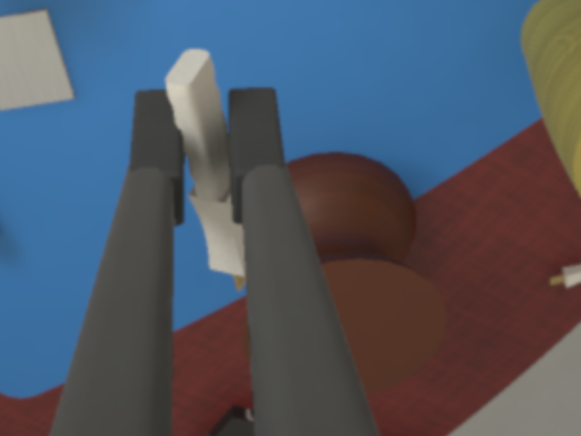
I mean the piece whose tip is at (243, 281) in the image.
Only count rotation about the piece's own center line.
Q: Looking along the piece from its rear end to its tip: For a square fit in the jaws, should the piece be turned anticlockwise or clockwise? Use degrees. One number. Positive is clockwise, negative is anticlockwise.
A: -26

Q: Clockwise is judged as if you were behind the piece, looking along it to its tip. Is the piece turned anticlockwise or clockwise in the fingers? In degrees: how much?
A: 26° clockwise
